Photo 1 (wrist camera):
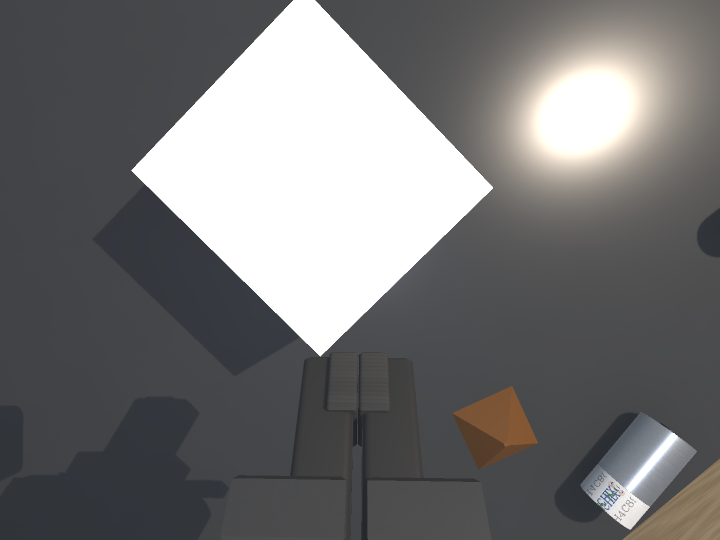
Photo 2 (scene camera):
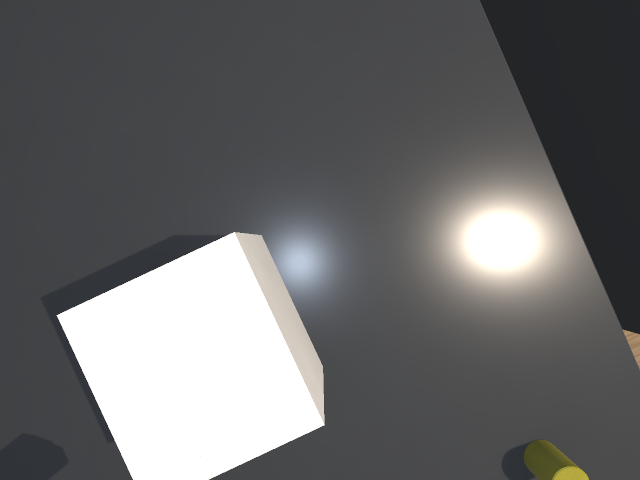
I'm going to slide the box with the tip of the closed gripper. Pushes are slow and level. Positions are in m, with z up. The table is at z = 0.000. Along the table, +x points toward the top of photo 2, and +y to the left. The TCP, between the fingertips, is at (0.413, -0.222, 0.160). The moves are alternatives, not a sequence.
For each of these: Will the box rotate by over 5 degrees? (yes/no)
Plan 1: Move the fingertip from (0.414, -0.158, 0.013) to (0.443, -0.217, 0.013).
yes
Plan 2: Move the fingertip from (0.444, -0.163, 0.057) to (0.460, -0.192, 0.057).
no
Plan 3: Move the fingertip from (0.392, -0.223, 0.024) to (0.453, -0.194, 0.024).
yes
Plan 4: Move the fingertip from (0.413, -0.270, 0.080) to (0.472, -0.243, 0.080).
yes
